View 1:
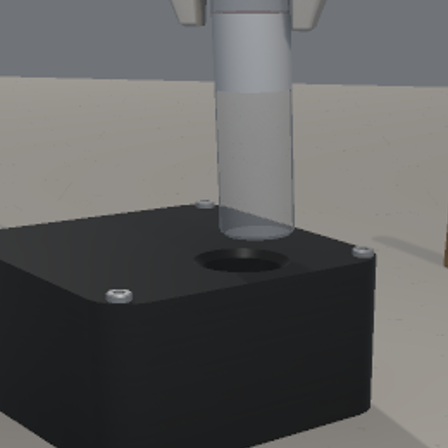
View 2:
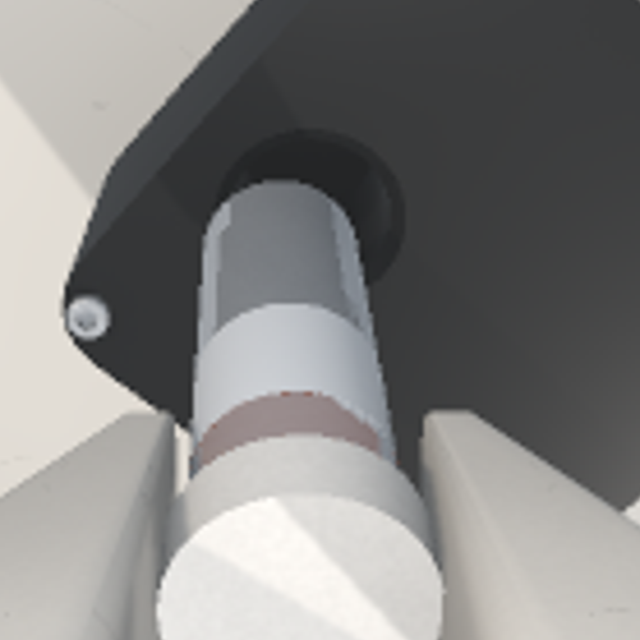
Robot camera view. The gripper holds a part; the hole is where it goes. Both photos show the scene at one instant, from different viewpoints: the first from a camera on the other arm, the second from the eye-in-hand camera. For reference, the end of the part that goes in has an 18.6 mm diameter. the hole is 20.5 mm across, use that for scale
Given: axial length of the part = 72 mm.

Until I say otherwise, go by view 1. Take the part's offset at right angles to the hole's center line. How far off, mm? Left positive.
-3.9 mm
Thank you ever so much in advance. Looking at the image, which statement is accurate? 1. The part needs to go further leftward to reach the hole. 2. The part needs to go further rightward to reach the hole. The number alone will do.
1
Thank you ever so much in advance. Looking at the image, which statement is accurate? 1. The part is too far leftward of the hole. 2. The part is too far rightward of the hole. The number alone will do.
2
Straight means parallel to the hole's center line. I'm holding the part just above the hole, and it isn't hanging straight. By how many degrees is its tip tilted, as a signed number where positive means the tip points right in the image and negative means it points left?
2°
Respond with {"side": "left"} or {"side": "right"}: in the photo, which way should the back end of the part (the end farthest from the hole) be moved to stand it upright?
{"side": "right"}
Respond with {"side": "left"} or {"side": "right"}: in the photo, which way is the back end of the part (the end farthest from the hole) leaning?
{"side": "left"}
